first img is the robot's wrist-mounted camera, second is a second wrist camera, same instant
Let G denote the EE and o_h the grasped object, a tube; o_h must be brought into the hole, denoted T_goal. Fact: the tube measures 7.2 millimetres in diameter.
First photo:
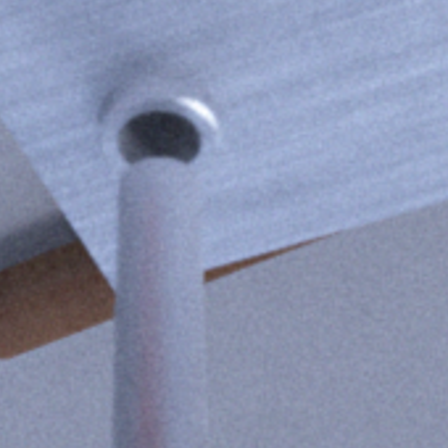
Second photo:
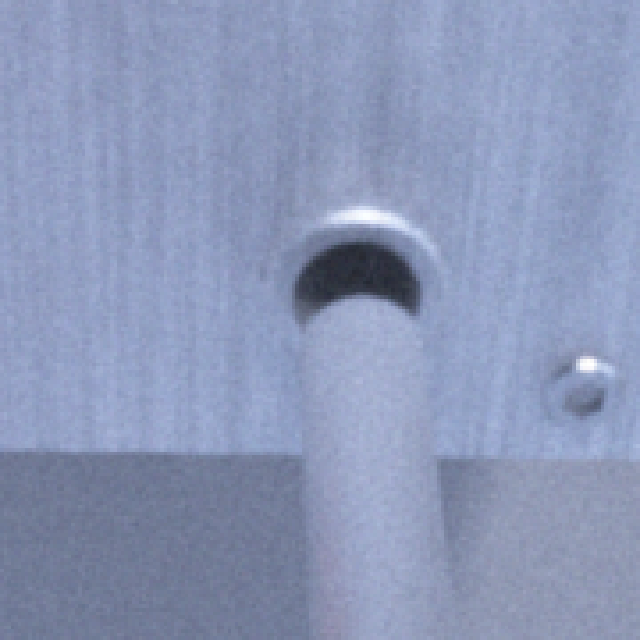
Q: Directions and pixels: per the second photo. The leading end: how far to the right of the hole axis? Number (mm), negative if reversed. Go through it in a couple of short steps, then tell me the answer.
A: Leading end at (360, 352), hole at (356, 299)
Gap along the axis ≈ 5.7 mm
Pushed straight in, it lands at (356, 299)
Its miss has a component of 0.0 px left
Scale that way ≈ 16.87 px/mm
Offset = 0.0 / 16.87 = 0.0 mm
Final answer: 0.0
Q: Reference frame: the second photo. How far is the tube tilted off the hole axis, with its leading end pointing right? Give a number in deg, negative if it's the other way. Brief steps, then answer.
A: Leading end at (360, 352)
20 mm back along its center line: (377, 564)
If it were straight, that would be at (376, 564)
The difference has a component of 0.8 px right
At about 19.35 px/mm, that's 0.8 / 19.35 = 0.0 mm
Its tail end leans asin(0.0 / 20) = 0° that way
Final answer: 0
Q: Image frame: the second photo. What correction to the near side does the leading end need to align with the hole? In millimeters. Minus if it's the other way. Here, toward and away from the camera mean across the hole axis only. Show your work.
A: The second photo: leading end at (360, 352), hole at (356, 299)
The first photo: leading end at (159, 187), hole at (159, 142)
Let g be the gap along the axis, d the offset away from the second photo's camera, and s the offset to the right in the second photo
s ≈ 0.0 mm
In the second photo it looks 3.0 mm out along the axis: 0.52 g + 0.86 d = 3.0
In the first photo it looks 0.0 mm across the axis (right is positive): -0.86 d + 0.5 s = 0.0
Solving: g = 5.8 mm, d = 0.0 mm
Final answer: 0.0
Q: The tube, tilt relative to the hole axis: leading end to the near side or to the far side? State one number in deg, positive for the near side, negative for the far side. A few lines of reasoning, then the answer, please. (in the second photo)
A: If it were straight, the tube would be seen about 32° from end-on
It's seen about 32° from end-on
Its tail end leans 32 - 32 = 0°
Final answer: 0
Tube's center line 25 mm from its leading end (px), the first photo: (159, 417)
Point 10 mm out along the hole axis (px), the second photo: (363, 393)
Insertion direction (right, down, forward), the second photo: [0.00, -0.72, 0.69]
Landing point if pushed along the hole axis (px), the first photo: (159, 142)
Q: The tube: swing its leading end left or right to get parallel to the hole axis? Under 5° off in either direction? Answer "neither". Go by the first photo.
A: neither
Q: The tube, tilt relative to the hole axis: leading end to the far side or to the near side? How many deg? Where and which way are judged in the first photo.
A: 0°
